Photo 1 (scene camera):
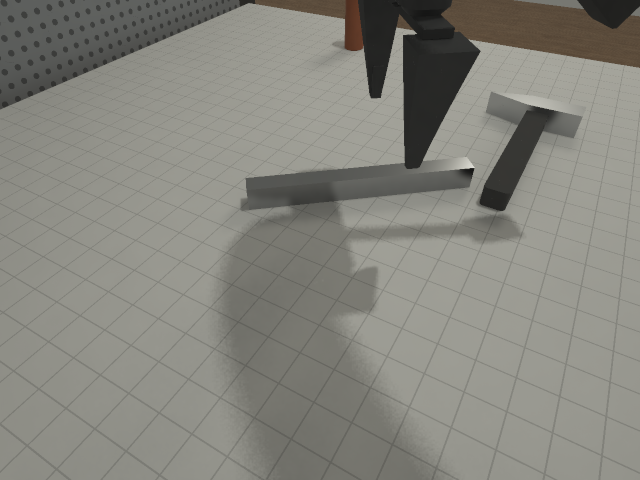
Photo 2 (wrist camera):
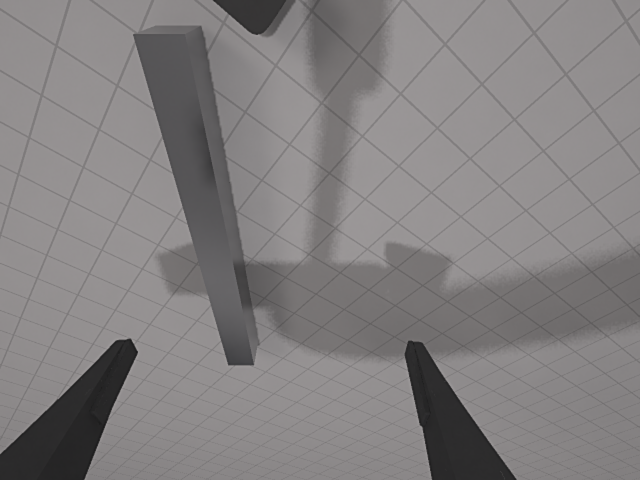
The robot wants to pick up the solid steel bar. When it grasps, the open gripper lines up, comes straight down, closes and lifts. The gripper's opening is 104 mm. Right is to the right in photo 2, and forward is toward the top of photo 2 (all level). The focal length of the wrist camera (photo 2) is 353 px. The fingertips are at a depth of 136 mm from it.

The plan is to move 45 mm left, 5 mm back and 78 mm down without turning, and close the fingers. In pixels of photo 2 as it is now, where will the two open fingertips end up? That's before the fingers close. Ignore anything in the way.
[115, 233] and [298, 235]

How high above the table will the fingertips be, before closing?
11 mm

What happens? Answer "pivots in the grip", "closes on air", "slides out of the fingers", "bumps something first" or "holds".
holds

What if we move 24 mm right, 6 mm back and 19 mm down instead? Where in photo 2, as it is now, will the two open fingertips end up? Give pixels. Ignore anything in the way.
[213, 316] and [450, 318]

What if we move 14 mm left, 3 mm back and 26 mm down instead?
[131, 300] and [363, 302]
